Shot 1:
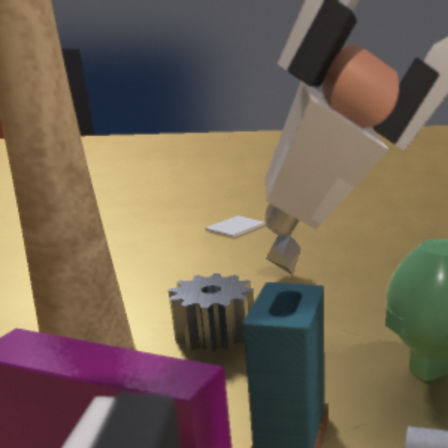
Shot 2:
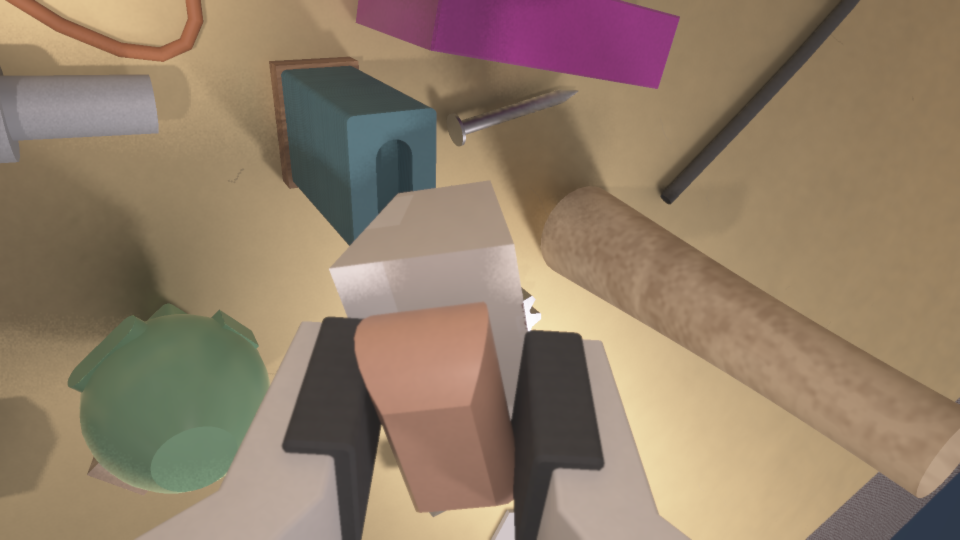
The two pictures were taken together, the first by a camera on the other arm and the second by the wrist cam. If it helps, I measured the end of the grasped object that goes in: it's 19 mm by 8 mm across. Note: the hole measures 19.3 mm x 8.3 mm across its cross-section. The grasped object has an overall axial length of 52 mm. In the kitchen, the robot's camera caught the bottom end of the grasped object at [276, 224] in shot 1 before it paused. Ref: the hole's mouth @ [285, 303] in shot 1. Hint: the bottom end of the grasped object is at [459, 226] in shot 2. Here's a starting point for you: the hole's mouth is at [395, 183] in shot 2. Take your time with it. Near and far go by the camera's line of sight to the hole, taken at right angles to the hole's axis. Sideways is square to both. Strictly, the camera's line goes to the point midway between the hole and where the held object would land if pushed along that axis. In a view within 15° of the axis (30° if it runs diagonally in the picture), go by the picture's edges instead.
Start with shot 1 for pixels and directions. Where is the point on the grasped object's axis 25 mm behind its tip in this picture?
[320, 149]

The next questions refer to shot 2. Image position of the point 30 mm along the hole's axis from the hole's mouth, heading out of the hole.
[463, 238]

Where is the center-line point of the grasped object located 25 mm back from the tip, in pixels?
[453, 313]

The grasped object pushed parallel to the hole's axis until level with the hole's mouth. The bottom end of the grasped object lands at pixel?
[403, 182]

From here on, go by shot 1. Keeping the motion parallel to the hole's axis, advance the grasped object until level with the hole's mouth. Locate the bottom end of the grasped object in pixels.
[279, 303]

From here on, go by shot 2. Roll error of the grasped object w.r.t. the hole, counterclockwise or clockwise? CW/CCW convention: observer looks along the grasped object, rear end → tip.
Counterclockwise

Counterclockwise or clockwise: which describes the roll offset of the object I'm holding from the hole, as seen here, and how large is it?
Counterclockwise, 14°.

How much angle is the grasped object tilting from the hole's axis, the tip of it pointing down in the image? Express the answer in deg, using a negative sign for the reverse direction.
-26

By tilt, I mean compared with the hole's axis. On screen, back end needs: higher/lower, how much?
Higher, 26°

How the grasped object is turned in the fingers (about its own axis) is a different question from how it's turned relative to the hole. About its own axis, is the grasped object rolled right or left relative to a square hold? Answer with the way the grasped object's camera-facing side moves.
Left

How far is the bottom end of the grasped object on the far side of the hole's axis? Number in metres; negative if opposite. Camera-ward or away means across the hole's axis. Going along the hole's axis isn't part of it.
0.0013

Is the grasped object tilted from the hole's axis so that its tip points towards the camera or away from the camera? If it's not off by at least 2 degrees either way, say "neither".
Away

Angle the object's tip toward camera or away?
toward

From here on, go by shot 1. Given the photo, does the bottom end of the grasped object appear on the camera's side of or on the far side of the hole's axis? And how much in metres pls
0.0003 m to the far side

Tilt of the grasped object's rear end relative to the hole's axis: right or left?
Right

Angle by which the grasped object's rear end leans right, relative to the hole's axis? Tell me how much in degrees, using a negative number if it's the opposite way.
32
